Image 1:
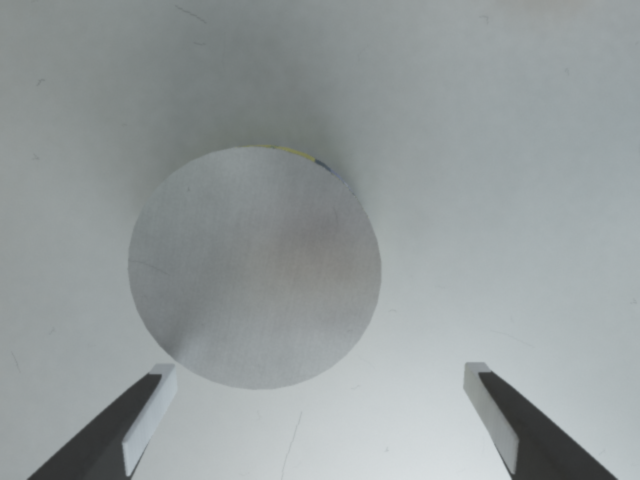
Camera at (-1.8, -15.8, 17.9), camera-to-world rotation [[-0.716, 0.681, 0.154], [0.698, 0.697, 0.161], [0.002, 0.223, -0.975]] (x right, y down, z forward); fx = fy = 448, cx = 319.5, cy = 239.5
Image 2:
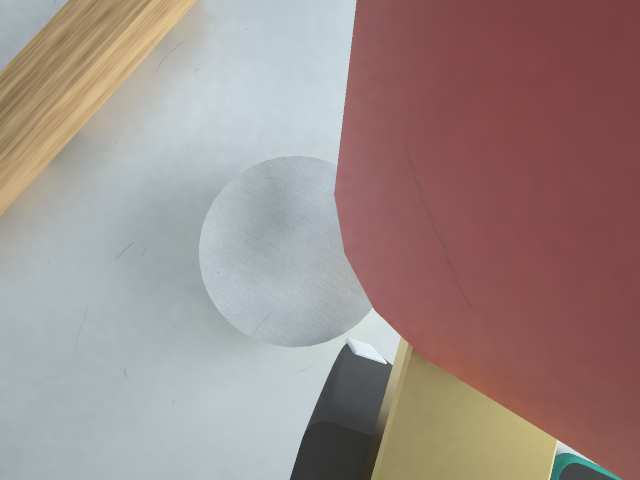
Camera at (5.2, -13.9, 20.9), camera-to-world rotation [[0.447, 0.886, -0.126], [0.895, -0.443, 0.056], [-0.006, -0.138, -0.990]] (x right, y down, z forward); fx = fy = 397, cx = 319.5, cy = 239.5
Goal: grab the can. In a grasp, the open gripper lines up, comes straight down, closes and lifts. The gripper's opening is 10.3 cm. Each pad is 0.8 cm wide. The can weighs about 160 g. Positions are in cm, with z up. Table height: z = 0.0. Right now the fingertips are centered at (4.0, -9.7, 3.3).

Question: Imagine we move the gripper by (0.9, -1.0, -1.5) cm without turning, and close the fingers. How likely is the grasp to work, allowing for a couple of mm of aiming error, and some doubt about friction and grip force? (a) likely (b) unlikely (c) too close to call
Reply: b

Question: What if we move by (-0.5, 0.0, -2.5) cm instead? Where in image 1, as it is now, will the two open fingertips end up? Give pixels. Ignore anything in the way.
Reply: (204, 337) and (454, 335)
